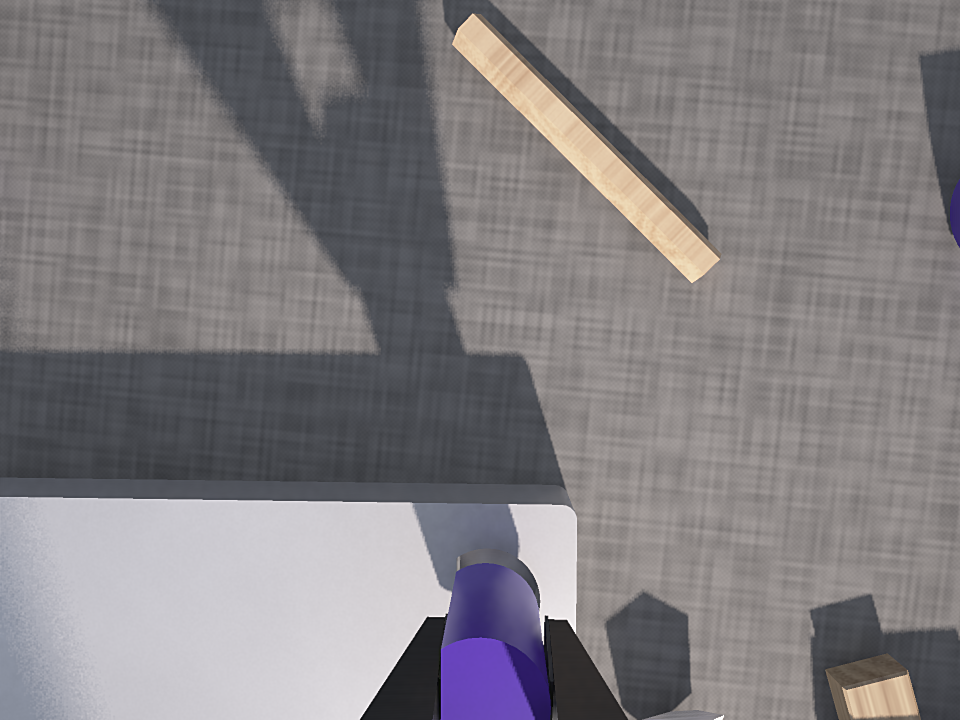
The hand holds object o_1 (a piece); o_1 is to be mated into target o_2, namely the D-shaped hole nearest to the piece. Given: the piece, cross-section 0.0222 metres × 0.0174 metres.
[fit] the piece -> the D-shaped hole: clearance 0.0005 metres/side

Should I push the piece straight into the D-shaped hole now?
Yes. It's lined up and straight, so guide it straight in.

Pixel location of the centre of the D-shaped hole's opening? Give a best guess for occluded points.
[487, 600]

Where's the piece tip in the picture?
[486, 615]

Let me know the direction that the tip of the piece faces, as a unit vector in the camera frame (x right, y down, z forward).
[0.03, -0.04, 1.00]

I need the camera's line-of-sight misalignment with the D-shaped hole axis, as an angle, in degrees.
22 degrees

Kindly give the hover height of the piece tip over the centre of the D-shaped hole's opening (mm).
7.4 mm

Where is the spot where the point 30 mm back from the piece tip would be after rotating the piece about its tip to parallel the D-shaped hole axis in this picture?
[481, 691]
